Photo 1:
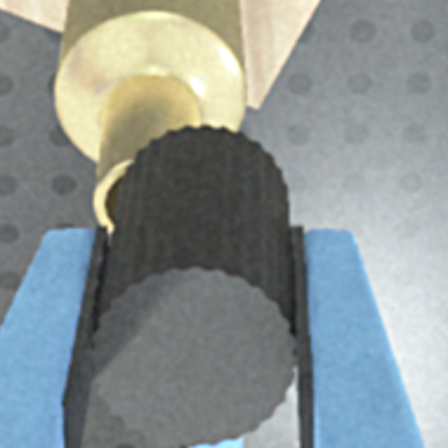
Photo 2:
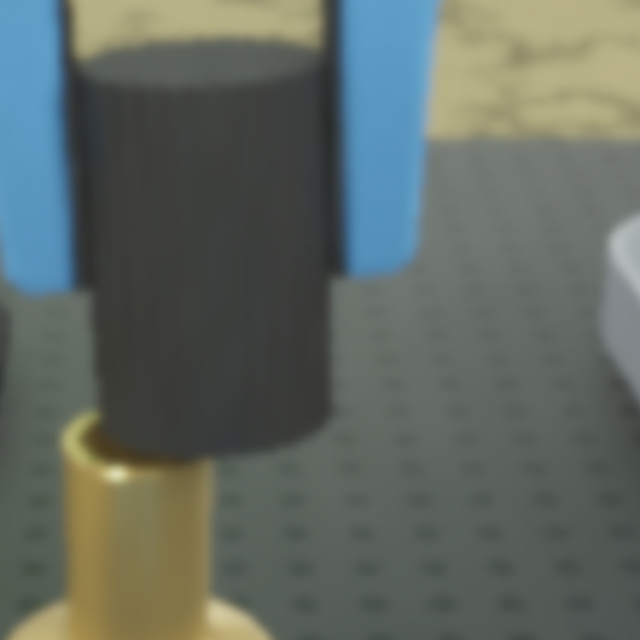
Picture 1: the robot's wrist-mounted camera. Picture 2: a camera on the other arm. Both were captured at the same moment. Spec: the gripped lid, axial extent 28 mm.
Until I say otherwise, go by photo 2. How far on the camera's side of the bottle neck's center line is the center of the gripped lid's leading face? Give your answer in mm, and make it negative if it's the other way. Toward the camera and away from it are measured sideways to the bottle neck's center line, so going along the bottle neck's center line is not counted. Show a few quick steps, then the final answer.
Photo 2: leading end at (215, 415), bottle neck at (137, 438)
Photo 1: leading end at (203, 201), bottle neck at (147, 204)
Let g be the gap along the axis, d the offset away from photo 2's camera, and s the offset to the right in photo 2
s ≈ 6.0 mm
In photo 2 it looks 1.8 mm out along the axis: 0.88 g + 0.48 d - 0.01 s = 1.8
In photo 1 it looks -0.3 mm out along the axis: 0.59 g - 0.81 d - 0.01 s = -0.3
Solving: g = 1.4 mm, d = 1.3 mm
So: -1.3
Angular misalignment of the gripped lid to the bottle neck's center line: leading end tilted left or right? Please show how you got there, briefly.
Leading end at (215, 415)
20 mm back along its center line: (204, 161)
If it were straight, that would be at (218, 171)
The difference has a component of 13.7 px left
At about 13.66 px/mm, that's 13.7 / 13.66 = 1.0 mm
Its back end leans asin(1.0 / 20) = 3° that way, so its leading end points right
So: Right
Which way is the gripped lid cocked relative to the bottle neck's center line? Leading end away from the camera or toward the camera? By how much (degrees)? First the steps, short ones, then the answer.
If it were straight, the gripped lid would be seen about 62° from end-on
It's seen about 69° from end-on
Its back end leans 69 - 62 = 7° away from the camera, so its leading end points toward the camera
So: 7° toward
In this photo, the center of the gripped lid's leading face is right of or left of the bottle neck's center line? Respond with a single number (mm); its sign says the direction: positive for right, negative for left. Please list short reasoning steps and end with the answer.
Leading end at (215, 415), bottle neck at (137, 438)
Gap along the axis ≈ 1.3 mm
Pushed straight on, it lands at (215, 430)
Its miss has a component of 77.8 px right
Scale that way ≈ 13.01 px/mm
Offset = 77.8 / 13.01 = 6.0 mm
So: +6.0
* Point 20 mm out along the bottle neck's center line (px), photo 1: (143, 333)
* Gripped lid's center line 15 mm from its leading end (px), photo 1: (198, 279)
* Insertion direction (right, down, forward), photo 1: [-0.05, -0.38, 0.92]
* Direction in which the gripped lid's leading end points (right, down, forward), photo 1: [0.00, -0.26, 0.97]
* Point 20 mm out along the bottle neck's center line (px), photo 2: (136, 195)
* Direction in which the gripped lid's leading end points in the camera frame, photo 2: [0.05, 0.94, 0.33]
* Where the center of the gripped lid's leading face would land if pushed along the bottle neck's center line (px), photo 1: (203, 194)
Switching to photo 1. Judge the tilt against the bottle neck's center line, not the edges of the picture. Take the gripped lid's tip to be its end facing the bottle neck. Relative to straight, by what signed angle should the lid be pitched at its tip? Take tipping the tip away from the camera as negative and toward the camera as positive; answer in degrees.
+7°
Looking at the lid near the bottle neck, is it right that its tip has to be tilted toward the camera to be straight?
Yes
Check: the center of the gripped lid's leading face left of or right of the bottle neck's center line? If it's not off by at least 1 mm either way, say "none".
Right
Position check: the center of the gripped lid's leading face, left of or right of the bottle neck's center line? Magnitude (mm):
6.0 mm right
